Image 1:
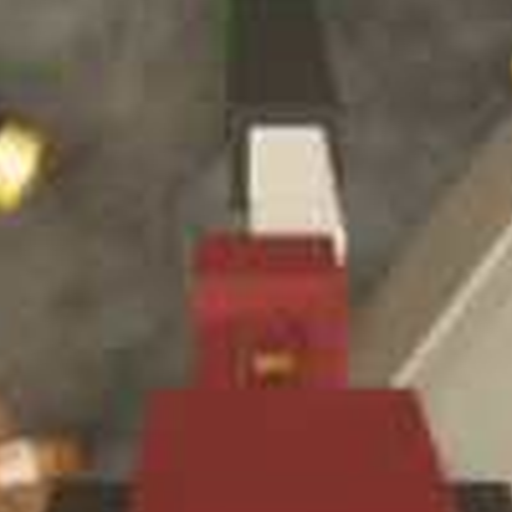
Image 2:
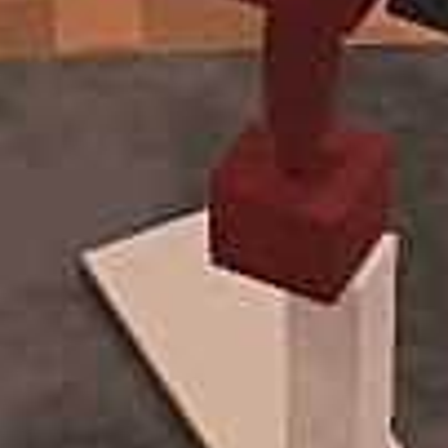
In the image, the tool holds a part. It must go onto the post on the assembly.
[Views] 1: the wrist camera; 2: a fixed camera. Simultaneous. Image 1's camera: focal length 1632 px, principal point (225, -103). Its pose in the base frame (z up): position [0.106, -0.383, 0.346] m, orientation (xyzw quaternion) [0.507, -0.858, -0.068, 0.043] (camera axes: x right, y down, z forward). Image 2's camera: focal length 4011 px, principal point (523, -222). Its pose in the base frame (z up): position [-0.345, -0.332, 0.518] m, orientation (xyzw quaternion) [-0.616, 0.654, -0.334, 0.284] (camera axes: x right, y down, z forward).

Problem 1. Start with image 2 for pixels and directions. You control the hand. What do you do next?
Move the part 5.4 mm right and 0.5 mm away from the camera. Then slide it straight on.
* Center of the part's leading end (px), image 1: (265, 299)
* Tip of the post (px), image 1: (300, 273)
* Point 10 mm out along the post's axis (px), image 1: (304, 305)
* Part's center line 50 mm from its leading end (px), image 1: (280, 505)
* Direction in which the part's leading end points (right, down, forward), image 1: [0.00, -0.16, 0.99]
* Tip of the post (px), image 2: (341, 248)
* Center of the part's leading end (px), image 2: (300, 241)
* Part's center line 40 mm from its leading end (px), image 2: (302, 11)
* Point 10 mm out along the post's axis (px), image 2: (342, 193)
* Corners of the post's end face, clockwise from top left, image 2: (323, 210), (396, 236), (360, 288), (286, 261)
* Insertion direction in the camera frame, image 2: [-0.04, 0.79, 0.62]
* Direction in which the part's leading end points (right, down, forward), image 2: [-0.04, 0.79, 0.62]
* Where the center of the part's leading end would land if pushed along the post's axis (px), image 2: (300, 251)
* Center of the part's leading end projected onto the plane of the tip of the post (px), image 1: (265, 294)
